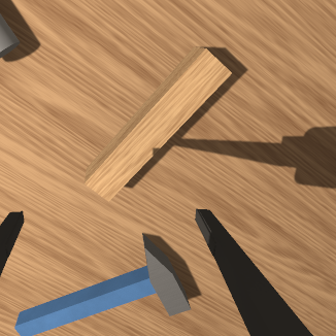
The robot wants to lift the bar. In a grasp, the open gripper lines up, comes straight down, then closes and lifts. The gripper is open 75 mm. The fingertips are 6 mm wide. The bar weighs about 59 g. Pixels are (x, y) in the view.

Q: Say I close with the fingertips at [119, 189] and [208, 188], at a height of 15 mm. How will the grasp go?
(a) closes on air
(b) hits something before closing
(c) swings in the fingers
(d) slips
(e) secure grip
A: b
